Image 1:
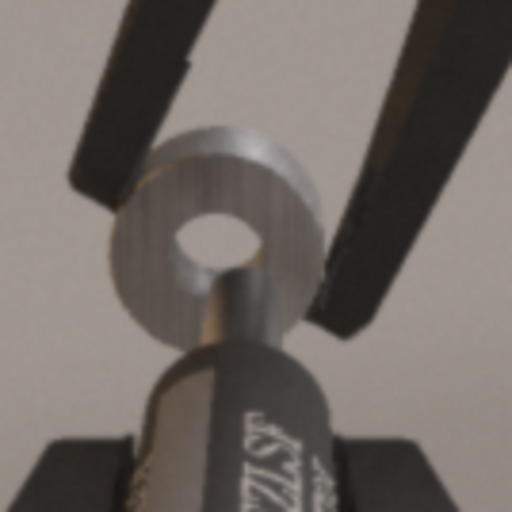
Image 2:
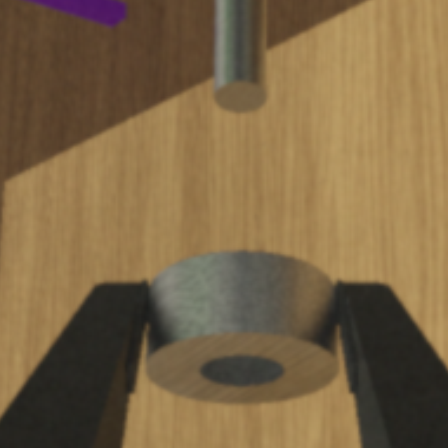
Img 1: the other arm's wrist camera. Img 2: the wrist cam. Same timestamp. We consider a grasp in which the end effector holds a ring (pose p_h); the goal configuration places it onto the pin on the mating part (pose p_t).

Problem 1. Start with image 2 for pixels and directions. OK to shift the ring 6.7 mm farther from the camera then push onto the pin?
No. That move goes the wrong way. Shift the ring 6.7 mm closer to the camera. Then push it straight on.
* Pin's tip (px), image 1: (244,302)
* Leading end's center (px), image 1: (216,259)
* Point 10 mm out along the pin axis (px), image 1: (246,265)
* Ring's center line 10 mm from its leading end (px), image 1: (219,229)
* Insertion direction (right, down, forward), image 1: [-0.03, 0.38, -0.93]
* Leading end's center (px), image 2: (242,292)
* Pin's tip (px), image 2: (240,97)
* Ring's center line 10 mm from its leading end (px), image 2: (242,364)
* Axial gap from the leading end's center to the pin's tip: 26.6 mm
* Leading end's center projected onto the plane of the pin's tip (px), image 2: (242,124)
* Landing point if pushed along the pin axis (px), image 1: (206,355)
